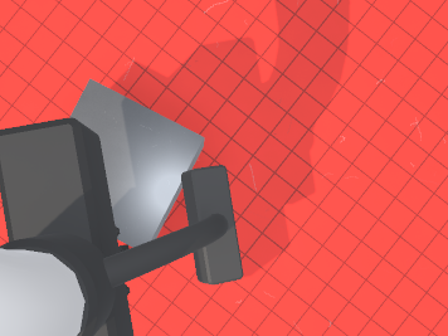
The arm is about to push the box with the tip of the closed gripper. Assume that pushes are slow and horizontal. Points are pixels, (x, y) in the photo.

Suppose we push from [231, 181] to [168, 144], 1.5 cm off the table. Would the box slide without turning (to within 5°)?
No.
